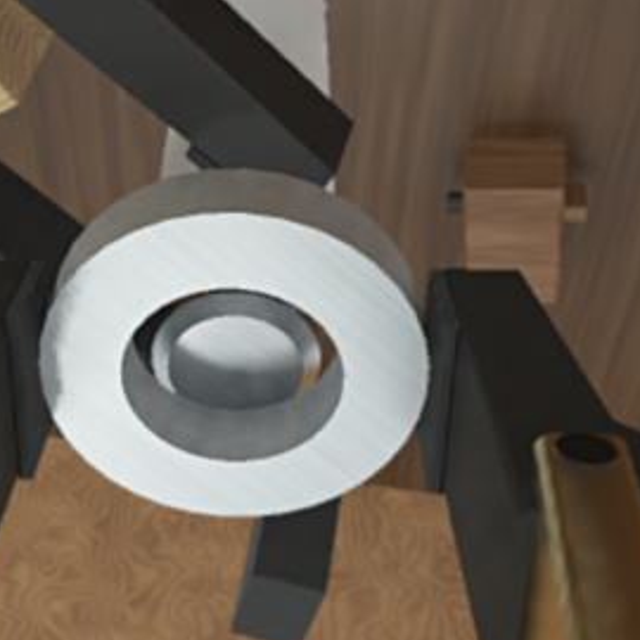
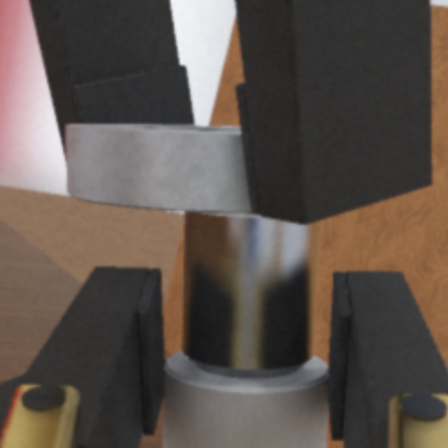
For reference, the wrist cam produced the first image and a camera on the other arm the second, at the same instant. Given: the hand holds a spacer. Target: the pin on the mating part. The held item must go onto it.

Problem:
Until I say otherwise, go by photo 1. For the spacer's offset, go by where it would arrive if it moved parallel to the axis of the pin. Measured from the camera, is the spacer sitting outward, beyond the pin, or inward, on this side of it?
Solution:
Inward
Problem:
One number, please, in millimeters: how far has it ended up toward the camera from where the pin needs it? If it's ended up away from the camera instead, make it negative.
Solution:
+6 mm
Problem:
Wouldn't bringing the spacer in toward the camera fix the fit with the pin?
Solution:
No
